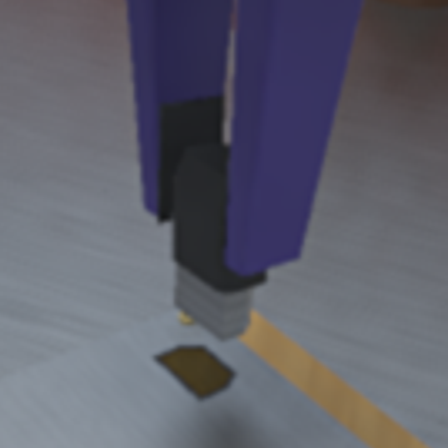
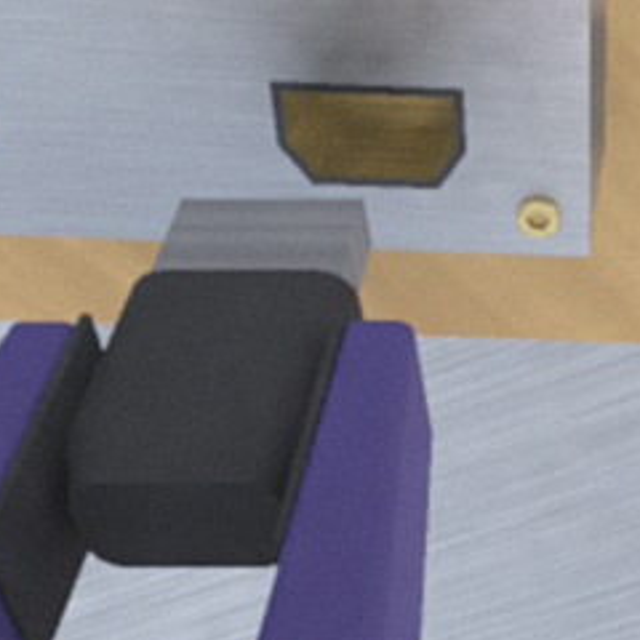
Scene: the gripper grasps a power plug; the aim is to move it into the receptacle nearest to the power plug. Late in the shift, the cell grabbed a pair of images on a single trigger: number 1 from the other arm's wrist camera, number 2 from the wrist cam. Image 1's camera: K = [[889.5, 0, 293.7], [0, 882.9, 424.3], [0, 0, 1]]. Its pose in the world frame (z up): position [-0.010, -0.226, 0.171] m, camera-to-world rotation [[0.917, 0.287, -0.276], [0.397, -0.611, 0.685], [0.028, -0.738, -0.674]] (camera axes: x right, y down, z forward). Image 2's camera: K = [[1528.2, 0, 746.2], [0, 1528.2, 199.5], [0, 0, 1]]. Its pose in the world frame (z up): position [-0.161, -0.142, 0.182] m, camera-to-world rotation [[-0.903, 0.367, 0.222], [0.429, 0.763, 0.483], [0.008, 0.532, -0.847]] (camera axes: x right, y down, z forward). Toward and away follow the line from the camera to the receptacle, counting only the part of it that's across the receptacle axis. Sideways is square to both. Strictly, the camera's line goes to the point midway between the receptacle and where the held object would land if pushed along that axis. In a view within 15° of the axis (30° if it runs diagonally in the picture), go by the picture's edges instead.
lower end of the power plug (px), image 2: [282, 234]
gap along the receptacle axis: 17 mm
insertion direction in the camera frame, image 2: [-0.01, -0.53, 0.85]
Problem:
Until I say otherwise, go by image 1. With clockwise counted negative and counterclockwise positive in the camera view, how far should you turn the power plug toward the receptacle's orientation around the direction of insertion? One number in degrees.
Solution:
-2°
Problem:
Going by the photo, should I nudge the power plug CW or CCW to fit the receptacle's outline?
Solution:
Nudge it 2° CW.
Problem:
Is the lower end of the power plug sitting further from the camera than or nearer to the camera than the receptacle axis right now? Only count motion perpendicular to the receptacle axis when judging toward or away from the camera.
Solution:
nearer
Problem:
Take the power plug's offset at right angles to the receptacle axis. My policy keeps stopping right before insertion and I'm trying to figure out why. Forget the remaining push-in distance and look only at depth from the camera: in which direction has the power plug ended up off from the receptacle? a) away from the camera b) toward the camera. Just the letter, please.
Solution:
b
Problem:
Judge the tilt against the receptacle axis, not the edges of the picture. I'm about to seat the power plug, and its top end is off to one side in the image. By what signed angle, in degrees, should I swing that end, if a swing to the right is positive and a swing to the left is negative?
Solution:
-5°
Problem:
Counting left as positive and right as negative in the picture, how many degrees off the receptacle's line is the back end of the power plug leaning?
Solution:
-5°
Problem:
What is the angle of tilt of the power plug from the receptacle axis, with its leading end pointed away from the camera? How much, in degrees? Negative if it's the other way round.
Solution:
-4
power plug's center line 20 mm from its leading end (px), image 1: [221, 234]
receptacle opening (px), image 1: [198, 368]
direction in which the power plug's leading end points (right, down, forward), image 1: [-0.11, 0.79, 0.60]
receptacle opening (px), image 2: [371, 136]
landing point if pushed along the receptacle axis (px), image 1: [217, 377]
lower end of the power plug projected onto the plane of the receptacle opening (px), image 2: [321, 148]
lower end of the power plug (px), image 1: [215, 318]
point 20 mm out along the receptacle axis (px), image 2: [329, 240]
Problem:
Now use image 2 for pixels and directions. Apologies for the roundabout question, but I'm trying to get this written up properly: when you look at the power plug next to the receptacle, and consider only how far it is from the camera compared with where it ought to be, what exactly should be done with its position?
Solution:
Move it closer to the camera
